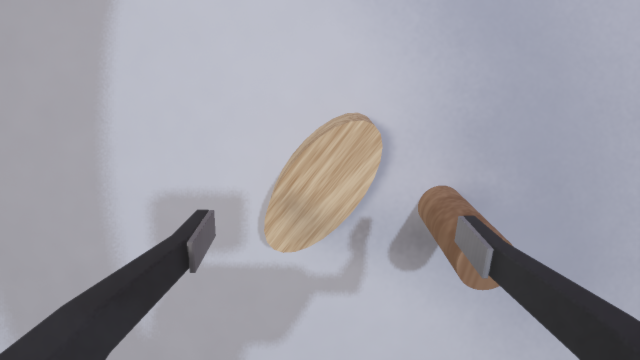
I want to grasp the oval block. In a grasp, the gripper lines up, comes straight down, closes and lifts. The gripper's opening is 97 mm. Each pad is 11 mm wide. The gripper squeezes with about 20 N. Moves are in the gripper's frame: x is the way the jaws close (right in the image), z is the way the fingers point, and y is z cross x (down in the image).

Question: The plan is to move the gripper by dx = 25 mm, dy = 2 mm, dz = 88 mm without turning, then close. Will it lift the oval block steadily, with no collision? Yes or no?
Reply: No

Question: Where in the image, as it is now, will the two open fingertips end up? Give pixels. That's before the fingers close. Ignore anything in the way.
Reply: (290, 166) and (444, 170)

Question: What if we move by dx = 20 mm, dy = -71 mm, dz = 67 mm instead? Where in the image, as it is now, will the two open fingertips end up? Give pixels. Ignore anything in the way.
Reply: (279, 42) and (467, 48)

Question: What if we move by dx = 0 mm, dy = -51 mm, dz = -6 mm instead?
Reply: (202, 95) and (483, 103)

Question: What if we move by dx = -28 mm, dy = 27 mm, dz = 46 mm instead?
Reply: (187, 231) and (368, 235)

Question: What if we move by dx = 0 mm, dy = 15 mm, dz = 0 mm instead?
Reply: (217, 255) and (451, 260)

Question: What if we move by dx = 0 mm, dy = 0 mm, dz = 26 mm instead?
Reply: (229, 199) and (436, 204)

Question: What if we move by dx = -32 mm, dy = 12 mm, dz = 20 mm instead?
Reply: (157, 227) and (367, 231)

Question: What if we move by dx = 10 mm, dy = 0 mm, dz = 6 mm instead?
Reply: (243, 217) and (474, 222)

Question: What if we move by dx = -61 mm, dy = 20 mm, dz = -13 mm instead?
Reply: (48, 282) and (303, 287)
